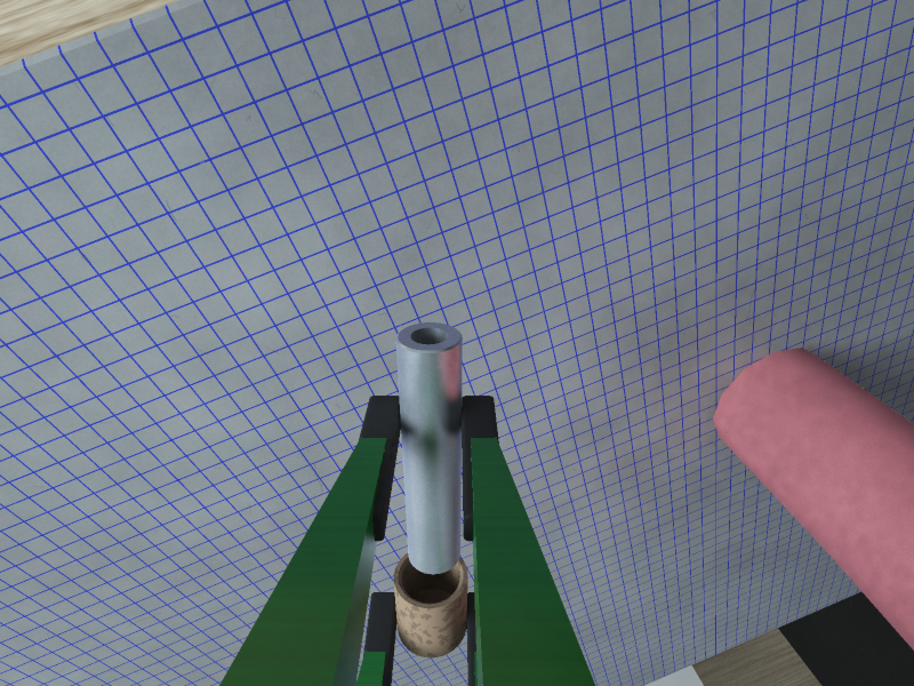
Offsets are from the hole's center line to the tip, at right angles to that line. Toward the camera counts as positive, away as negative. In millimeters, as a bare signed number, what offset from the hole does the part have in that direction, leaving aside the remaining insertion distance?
-0.8

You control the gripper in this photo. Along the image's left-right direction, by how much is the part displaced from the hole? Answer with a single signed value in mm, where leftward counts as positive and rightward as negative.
-1.3 mm

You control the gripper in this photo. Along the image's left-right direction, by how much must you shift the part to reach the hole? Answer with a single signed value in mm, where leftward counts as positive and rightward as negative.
+1.3 mm

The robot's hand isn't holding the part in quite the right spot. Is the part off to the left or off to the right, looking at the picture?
It's off to the right.
